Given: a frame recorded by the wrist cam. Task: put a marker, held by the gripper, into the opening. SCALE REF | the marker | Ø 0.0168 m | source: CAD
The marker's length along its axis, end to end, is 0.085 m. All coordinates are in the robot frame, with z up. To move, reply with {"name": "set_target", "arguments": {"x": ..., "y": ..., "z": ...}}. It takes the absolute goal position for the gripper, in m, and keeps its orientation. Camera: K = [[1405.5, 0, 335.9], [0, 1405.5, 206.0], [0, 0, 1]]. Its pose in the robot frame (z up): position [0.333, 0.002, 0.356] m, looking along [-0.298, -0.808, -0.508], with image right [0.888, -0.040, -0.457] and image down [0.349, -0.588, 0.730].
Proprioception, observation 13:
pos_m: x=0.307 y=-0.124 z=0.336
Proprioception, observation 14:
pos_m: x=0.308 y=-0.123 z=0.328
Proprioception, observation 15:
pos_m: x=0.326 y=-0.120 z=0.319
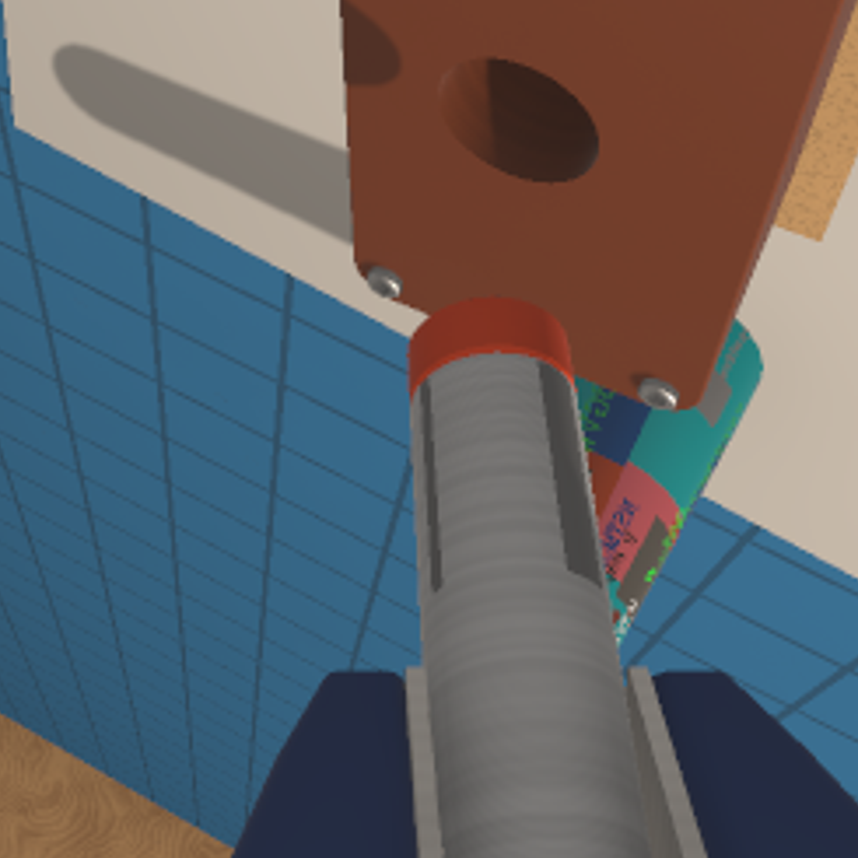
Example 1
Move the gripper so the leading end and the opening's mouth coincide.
{"name": "set_target", "arguments": {"x": 0.318, "y": -0.116, "z": 0.292}}

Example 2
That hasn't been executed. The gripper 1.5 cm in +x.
{"name": "set_target", "arguments": {"x": 0.341, "y": -0.120, "z": 0.319}}

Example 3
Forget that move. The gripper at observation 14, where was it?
x=0.308 y=-0.123 z=0.328
